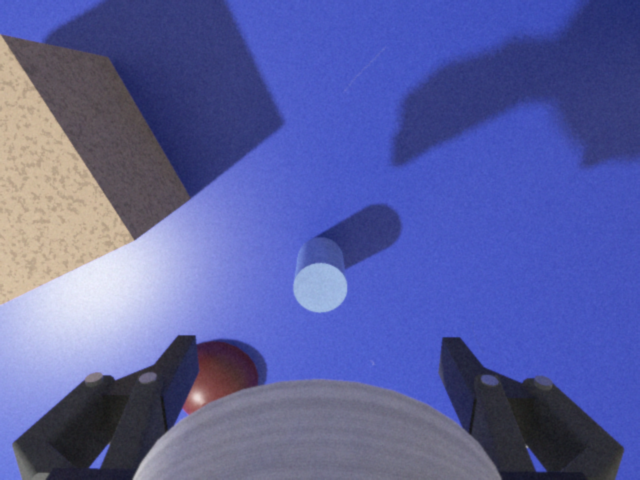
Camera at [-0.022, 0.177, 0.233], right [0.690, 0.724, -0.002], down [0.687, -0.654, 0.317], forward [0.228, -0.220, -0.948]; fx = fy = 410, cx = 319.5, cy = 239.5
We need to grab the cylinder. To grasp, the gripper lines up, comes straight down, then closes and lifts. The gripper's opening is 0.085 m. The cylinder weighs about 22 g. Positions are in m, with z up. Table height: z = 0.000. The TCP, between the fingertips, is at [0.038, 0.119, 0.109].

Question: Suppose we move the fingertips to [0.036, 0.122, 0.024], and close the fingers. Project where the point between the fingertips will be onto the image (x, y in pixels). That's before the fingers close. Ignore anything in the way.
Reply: [320, 257]

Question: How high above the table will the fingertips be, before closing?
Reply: 0.024 m

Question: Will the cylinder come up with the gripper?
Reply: Yes
